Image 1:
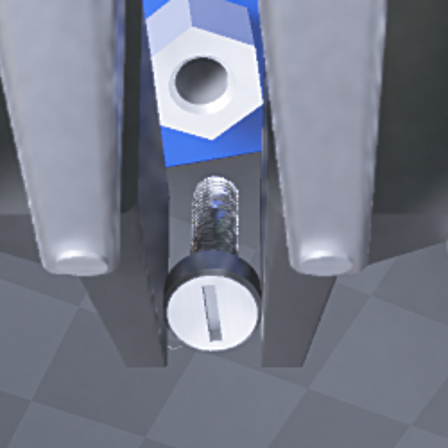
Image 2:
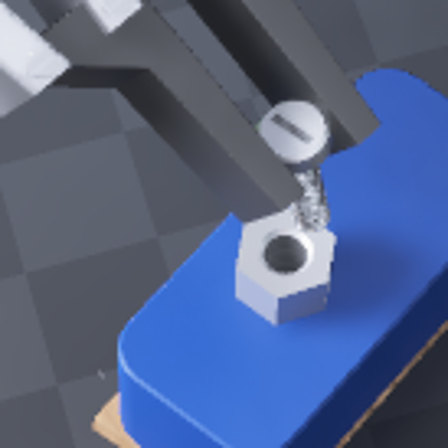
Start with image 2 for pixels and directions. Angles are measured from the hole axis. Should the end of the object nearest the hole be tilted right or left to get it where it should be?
left

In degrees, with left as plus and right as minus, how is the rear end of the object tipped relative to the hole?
+10°

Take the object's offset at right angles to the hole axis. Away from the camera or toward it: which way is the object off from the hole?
toward

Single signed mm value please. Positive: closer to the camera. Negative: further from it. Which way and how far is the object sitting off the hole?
3

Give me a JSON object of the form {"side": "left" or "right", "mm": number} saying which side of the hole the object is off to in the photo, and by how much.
{"side": "right", "mm": 4}

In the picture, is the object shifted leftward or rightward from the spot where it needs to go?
It's shifted rightward.

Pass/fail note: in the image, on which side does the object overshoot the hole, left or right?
Right
